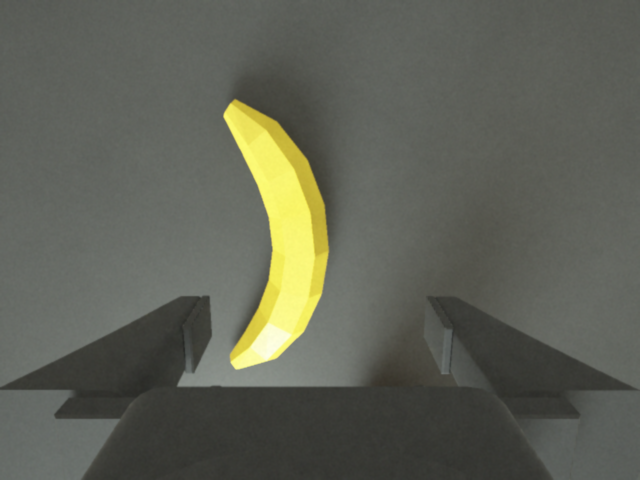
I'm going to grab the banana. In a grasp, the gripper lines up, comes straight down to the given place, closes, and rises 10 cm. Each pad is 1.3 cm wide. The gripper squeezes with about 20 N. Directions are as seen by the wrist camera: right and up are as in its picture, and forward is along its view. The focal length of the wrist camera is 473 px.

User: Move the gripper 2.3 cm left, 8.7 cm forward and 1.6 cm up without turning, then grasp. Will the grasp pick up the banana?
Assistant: Yes
